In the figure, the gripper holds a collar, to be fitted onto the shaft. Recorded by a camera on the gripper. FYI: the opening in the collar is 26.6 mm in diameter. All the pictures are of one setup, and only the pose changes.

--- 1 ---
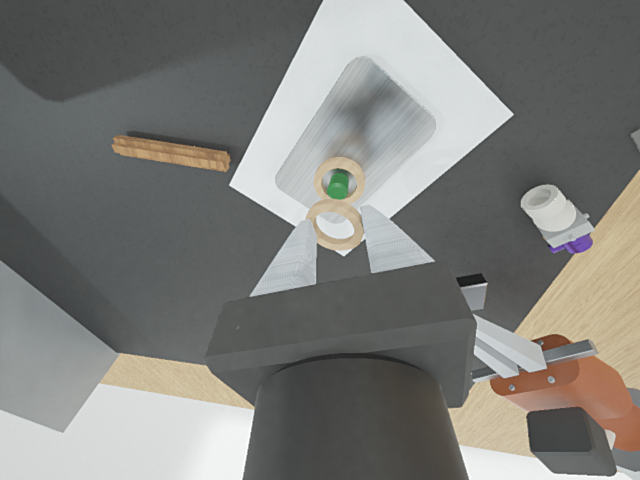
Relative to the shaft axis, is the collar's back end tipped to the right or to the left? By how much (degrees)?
Left, 8°
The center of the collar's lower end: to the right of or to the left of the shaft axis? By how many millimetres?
Right, 3 mm
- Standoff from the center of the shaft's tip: 28 mm

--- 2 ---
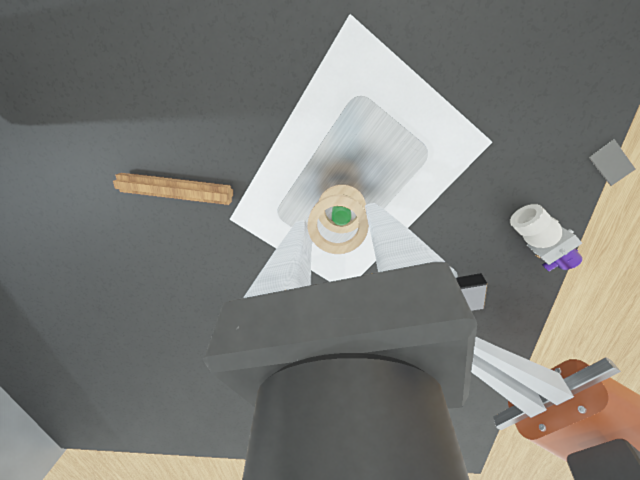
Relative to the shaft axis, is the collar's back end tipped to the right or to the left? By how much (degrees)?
Right, 1°
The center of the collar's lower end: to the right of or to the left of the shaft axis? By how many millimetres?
Left, 2 mm
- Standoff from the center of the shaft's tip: 24 mm

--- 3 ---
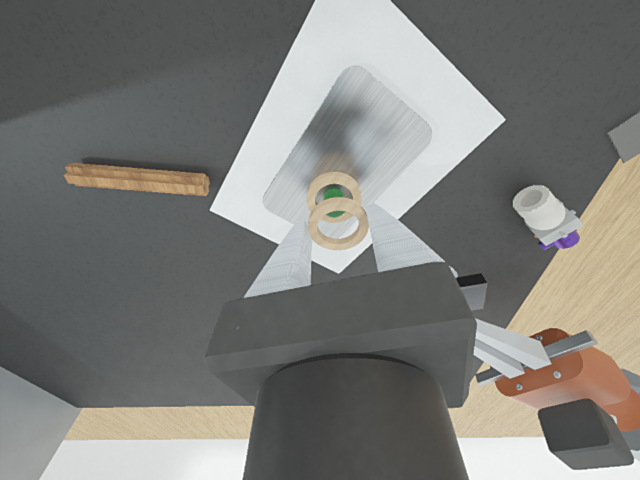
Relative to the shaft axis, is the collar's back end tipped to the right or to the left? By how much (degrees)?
0°
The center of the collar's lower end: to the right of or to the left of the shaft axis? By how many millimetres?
Right, 2 mm
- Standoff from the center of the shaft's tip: 9 mm

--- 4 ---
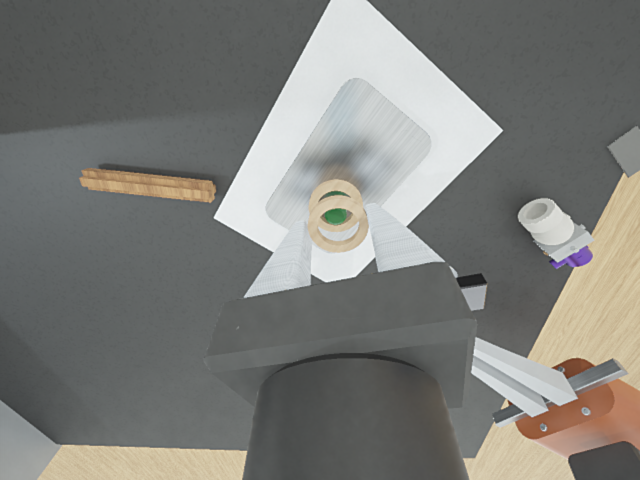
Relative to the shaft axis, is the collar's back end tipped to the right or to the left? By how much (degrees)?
0°
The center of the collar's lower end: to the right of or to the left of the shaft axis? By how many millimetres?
Right, 2 mm
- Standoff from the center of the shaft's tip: 7 mm

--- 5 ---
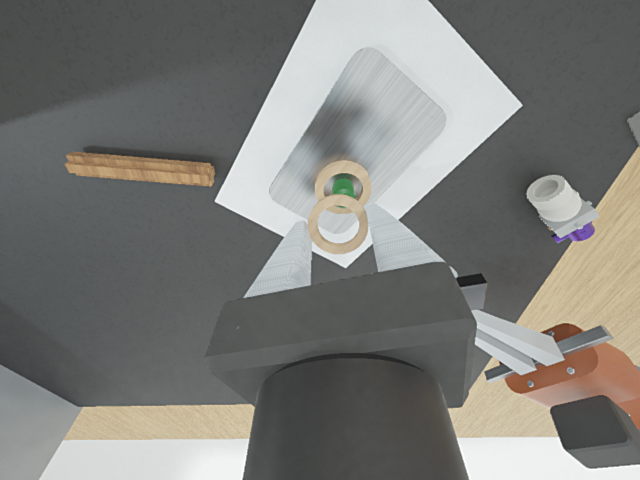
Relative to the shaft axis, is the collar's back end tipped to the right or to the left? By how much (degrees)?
Left, 4°
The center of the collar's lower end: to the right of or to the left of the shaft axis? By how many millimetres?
Left, 5 mm
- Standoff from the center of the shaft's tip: 9 mm
